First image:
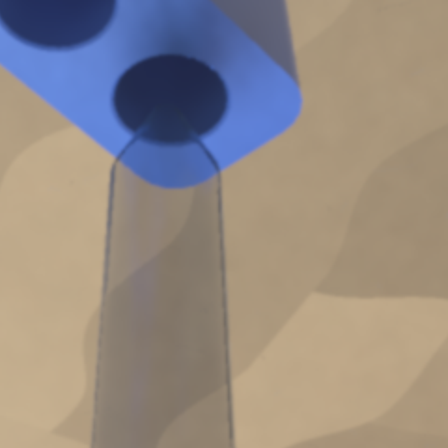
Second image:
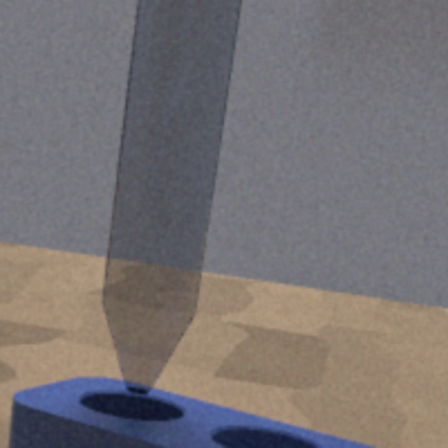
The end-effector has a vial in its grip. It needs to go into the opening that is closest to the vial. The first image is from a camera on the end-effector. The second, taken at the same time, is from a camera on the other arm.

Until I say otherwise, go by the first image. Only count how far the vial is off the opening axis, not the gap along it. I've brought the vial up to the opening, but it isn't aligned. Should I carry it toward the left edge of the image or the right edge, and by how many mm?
The right edge, 1 mm
